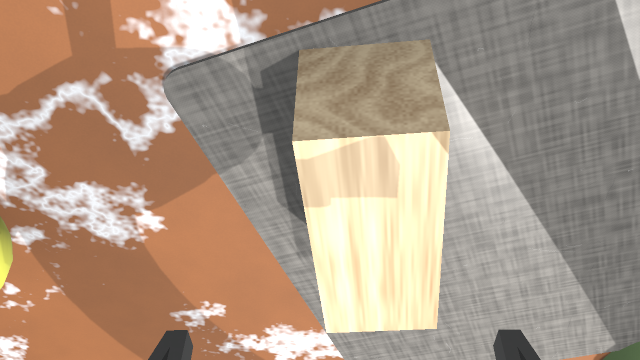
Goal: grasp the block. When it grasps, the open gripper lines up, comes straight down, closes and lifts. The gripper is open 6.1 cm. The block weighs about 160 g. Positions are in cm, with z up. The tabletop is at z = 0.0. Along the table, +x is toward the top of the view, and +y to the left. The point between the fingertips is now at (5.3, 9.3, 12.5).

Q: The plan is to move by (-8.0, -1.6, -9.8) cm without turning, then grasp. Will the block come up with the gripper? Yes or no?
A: Yes

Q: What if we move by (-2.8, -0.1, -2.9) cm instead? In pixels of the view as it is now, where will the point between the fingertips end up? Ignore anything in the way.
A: (340, 295)

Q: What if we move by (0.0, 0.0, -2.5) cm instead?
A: (340, 242)

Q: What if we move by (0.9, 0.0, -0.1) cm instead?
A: (343, 305)

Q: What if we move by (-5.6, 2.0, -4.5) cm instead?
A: (273, 302)
